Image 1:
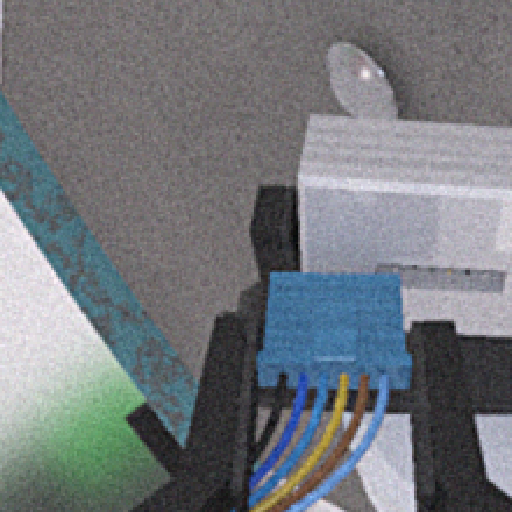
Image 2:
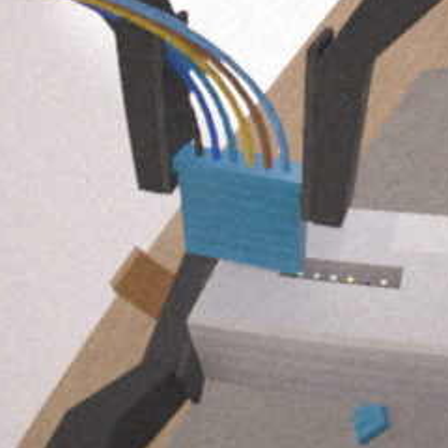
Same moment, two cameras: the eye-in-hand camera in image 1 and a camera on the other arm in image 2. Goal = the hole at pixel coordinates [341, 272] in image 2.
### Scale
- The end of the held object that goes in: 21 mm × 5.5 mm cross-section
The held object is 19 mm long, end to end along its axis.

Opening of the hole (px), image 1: [440, 278]
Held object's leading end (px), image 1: [335, 283]
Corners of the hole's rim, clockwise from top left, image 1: [376, 262], [507, 271], [502, 293], [375, 286]
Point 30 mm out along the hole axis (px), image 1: [437, 436]
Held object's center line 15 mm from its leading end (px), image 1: [334, 354]
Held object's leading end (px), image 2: [245, 255]
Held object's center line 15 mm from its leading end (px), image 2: [242, 184]
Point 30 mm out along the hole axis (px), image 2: [331, 120]
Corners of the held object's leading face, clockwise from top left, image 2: [197, 235], [306, 257], [298, 276], [185, 252]
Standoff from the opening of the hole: 1.9 mm
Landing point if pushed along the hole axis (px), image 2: [247, 263]
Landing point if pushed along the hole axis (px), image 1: [336, 274]
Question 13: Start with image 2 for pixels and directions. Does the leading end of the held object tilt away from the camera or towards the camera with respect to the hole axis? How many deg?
Towards, 1°
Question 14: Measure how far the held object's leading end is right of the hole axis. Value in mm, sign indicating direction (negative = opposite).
-16.4
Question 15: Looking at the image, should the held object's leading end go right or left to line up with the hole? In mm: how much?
Right, 16.4 mm
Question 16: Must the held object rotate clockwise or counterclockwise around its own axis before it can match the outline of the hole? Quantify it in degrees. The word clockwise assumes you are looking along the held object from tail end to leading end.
0°
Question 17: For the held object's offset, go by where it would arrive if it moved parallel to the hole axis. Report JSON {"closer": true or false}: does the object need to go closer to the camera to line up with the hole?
{"closer": true}
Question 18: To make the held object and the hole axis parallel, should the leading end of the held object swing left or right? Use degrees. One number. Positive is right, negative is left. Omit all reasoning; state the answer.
6
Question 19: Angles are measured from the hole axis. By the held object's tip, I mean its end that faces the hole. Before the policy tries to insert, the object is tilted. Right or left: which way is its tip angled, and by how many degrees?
Left, 6 degrees
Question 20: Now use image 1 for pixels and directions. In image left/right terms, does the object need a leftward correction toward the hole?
No
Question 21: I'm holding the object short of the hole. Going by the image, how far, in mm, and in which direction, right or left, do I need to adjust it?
17.2 mm, right
